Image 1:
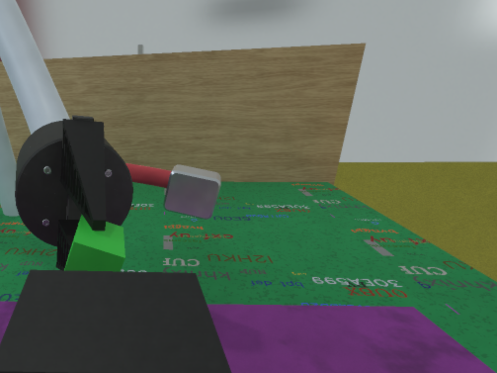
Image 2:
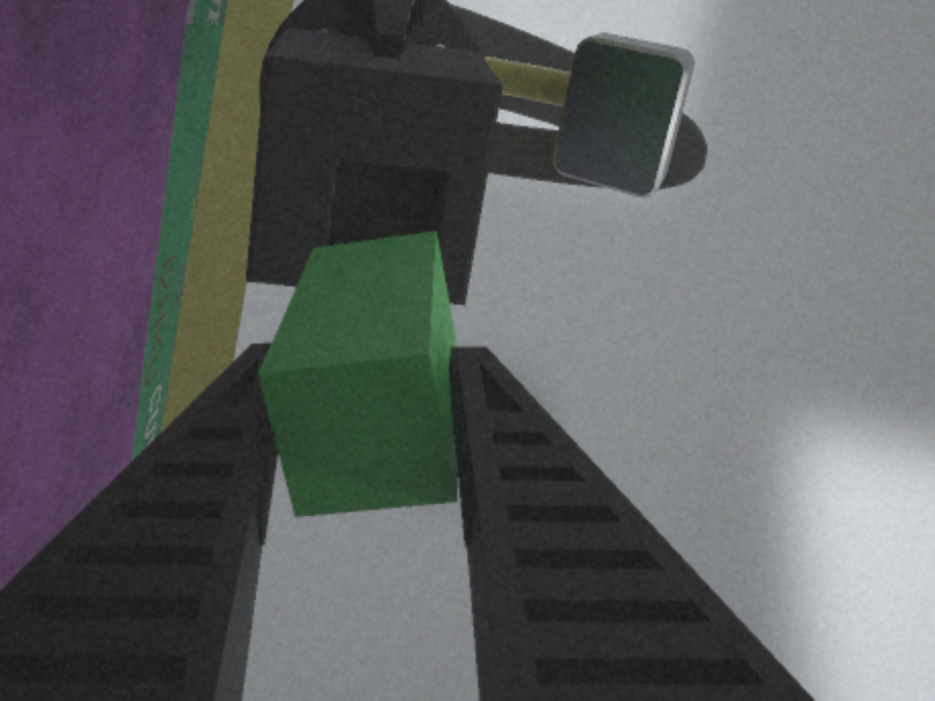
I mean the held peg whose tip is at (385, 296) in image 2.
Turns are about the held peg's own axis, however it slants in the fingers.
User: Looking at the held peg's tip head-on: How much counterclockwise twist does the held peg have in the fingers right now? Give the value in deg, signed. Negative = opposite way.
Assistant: -12
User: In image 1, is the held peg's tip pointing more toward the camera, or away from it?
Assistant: toward
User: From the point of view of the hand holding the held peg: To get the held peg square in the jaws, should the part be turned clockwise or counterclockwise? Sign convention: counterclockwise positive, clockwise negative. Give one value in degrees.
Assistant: -12
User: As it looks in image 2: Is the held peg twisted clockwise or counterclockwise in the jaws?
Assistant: counterclockwise
